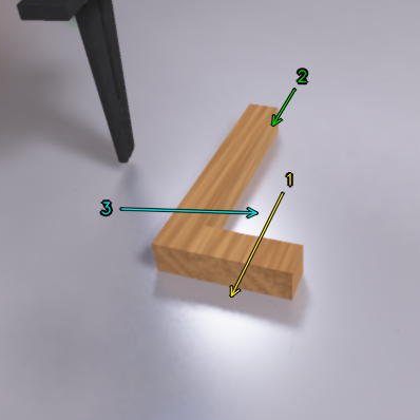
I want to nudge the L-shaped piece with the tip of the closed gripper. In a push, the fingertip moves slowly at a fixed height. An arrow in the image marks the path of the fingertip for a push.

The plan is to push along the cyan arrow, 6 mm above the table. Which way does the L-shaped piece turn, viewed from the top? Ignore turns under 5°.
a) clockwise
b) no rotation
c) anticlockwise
c

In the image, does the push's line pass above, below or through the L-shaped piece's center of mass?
Below it

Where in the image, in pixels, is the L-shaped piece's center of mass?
[230, 198]
